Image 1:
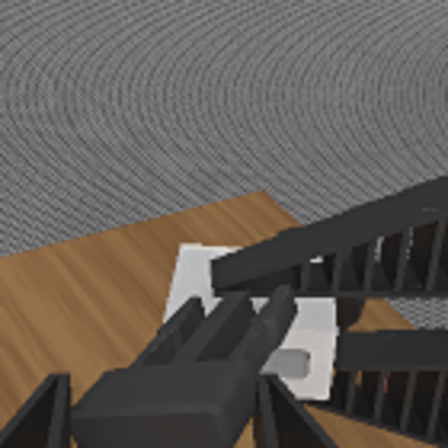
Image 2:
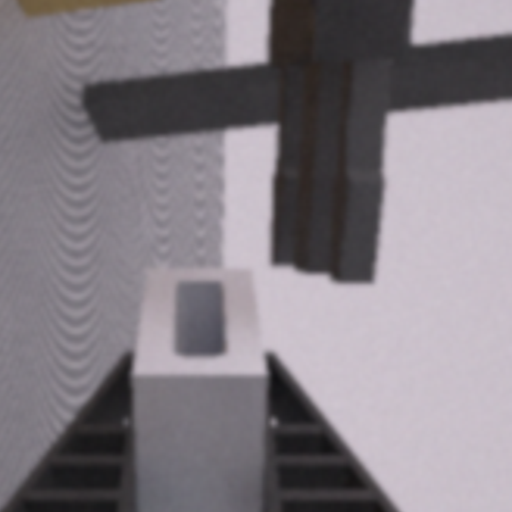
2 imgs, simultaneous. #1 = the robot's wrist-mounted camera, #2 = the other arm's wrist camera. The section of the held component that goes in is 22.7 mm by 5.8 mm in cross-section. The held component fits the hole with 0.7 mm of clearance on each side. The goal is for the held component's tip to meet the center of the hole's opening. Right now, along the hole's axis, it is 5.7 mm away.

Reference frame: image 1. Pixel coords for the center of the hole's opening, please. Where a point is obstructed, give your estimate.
(247, 360)
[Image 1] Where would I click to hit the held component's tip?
(242, 304)
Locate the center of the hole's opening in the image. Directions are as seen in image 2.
(199, 315)
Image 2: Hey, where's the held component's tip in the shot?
(318, 273)
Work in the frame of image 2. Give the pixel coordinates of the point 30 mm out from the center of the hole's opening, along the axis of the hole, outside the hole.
(199, 100)
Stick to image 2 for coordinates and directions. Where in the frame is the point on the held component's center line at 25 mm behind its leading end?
(330, 89)
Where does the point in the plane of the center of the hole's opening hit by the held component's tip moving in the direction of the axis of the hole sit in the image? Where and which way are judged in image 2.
(316, 310)
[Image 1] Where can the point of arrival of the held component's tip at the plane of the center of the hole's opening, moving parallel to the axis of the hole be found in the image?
(244, 288)
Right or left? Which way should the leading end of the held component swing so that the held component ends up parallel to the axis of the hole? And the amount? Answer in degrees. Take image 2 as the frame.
right, 1°
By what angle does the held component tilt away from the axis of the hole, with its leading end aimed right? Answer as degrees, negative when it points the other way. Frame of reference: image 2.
-1
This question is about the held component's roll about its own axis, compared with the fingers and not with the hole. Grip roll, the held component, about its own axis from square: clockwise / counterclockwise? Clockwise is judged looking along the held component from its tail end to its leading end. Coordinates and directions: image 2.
counterclockwise
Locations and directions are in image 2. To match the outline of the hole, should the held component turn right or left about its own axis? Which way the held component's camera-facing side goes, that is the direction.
left
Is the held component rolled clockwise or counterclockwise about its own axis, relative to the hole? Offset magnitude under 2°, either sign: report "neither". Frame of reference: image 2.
counterclockwise
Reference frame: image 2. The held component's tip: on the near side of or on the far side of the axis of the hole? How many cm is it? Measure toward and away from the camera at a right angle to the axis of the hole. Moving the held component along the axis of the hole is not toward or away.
far side, 0.27 cm
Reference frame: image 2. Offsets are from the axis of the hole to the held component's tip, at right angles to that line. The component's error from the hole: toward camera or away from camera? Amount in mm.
Away from camera, 2.7 mm.
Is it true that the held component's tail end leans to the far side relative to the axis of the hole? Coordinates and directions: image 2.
yes
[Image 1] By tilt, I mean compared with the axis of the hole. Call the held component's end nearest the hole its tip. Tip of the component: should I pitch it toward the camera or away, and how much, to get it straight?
Toward, 2°
